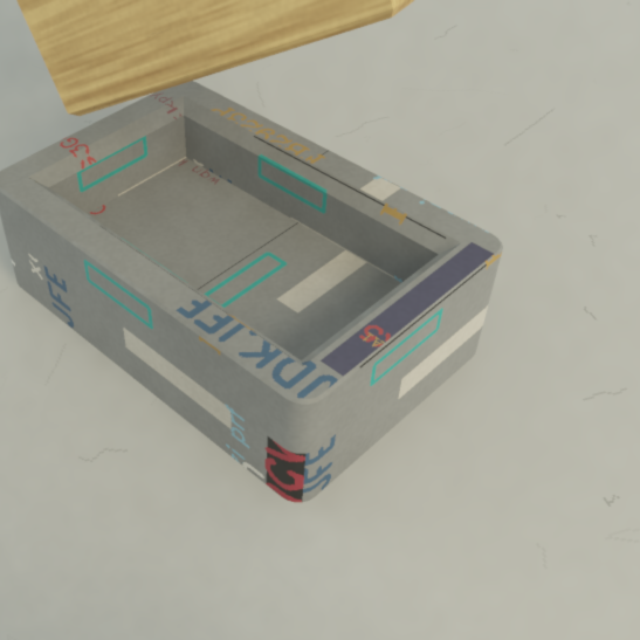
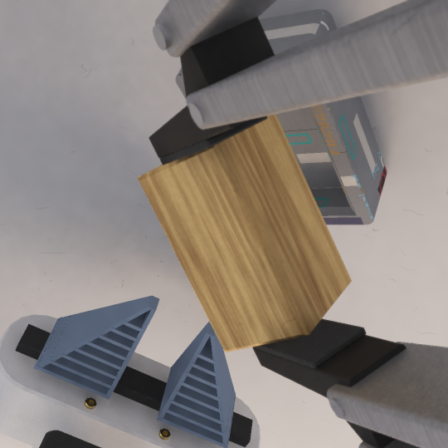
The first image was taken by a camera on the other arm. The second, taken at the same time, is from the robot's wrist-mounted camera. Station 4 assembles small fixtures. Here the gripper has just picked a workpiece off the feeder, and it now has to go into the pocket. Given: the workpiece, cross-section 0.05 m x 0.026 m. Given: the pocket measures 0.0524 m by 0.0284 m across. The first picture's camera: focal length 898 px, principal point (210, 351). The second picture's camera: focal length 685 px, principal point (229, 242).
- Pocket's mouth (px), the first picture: (233, 208)
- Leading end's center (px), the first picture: (260, 44)
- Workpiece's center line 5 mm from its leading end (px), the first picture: (247, 6)
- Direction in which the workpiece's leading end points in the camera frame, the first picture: [0.37, 0.85, 0.38]
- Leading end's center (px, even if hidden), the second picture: (275, 210)
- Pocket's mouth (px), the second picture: (279, 155)
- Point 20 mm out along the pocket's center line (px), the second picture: (258, 206)
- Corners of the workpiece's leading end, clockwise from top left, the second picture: (205, 145), (274, 113), (348, 276), (277, 295)
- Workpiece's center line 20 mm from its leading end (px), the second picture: (241, 238)
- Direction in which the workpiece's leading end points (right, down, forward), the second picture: [0.48, -0.39, 0.78]
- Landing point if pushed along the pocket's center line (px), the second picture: (298, 151)
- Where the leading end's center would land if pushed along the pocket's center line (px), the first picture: (259, 185)

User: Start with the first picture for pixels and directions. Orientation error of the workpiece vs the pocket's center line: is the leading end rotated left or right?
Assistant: Right

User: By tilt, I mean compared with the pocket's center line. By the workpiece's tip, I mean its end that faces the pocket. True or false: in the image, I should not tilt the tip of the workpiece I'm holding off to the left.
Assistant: False

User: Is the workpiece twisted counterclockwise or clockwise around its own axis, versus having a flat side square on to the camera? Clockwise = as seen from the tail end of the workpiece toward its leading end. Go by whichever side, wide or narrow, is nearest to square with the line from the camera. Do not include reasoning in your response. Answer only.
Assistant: Clockwise

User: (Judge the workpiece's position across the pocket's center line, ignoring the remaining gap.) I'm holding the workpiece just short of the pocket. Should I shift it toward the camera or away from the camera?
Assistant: I should shift it toward the camera.

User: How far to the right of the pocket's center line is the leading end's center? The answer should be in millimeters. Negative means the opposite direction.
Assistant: 3.9

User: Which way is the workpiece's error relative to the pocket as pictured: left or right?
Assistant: Right

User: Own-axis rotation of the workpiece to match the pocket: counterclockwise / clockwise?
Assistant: Clockwise

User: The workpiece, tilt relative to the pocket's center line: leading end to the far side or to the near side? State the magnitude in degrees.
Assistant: Near side, 21.0°

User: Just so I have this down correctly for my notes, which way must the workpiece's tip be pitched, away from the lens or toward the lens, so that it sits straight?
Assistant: Away

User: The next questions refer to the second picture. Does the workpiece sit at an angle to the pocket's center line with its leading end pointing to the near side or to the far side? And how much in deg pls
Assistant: Far side, 24.2°

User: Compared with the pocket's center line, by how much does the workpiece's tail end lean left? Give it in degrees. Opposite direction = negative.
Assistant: 16.4

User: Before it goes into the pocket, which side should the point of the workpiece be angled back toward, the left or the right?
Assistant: It should be angled back toward the left.
